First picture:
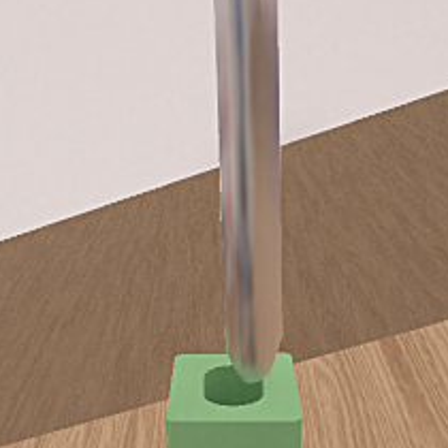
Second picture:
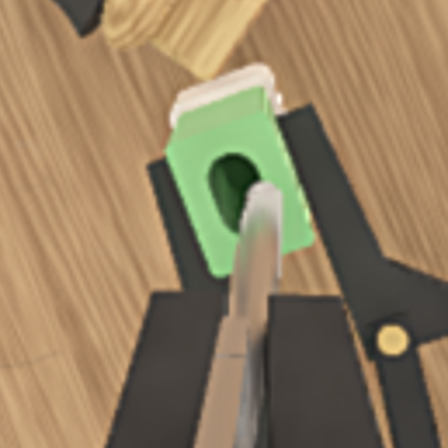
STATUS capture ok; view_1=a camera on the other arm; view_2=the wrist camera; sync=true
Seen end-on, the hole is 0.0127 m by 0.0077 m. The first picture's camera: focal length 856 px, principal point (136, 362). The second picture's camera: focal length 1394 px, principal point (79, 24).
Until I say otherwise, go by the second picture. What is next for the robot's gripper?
Roll the held handle 21° counterclockwise, as seen from its tail end. Move the held handle 3.7 mm left and 2.0 mm toward the top of the picture. Then push it straight in.

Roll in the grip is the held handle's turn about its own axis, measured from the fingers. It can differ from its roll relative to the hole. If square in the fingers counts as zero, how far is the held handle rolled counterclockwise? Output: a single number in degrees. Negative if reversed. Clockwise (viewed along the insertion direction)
0

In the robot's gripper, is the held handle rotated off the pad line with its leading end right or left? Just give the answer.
right
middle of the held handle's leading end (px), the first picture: (255, 373)
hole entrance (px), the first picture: (233, 384)
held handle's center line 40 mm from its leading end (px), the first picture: (246, 22)
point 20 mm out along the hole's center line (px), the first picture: (231, 230)
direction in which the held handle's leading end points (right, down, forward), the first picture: [0.07, 0.94, 0.34]
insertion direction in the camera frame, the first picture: [0.05, 0.92, 0.38]
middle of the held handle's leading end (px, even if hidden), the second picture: (265, 212)
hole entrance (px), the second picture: (239, 194)
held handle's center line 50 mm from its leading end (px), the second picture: (255, 290)
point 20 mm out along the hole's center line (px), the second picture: (238, 222)
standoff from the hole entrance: 2.9 mm
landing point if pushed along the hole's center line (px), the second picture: (265, 208)
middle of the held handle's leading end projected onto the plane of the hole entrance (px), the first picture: (255, 395)

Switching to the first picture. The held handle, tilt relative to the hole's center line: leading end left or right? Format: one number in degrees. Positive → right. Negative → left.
1
